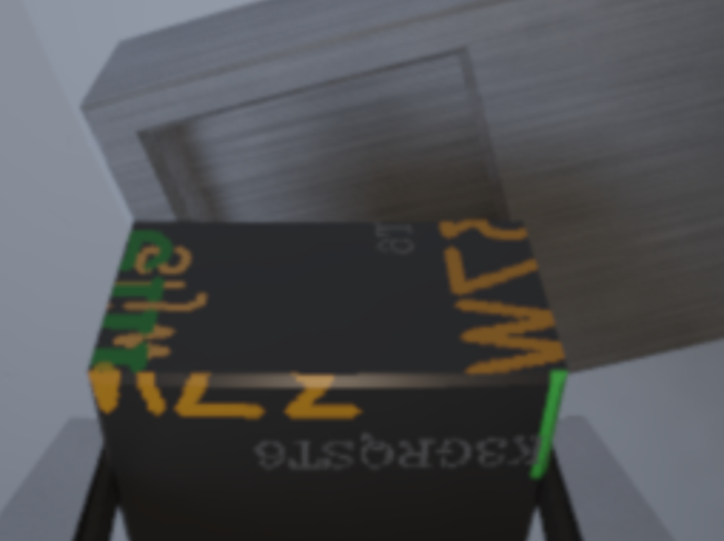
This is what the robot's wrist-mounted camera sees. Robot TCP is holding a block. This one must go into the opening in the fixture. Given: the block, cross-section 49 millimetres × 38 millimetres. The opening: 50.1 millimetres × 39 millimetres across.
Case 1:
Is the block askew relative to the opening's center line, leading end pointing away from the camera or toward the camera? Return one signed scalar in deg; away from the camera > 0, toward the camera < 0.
1

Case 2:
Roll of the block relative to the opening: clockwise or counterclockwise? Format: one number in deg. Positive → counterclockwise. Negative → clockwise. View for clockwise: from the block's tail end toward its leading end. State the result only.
-17

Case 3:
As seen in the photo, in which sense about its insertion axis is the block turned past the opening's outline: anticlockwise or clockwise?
clockwise
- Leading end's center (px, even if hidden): [327, 333]
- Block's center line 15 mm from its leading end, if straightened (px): [321, 413]
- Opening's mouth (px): [335, 202]
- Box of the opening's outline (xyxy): [150, 60, 509, 319]

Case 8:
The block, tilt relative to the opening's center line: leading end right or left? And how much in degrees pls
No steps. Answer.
Left, 3°

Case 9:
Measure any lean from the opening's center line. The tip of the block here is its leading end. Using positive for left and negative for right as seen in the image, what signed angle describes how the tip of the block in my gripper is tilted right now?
3°
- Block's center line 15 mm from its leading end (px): [327, 411]
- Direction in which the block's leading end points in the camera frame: [0.00, -0.52, 0.85]
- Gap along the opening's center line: 30.7 mm
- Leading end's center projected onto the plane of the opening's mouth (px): [338, 209]

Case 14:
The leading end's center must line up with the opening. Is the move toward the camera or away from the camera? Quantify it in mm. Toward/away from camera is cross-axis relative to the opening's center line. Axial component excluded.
Toward, 1.2 mm

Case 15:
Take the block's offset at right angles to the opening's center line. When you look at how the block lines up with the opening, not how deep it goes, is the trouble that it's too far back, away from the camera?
Yes
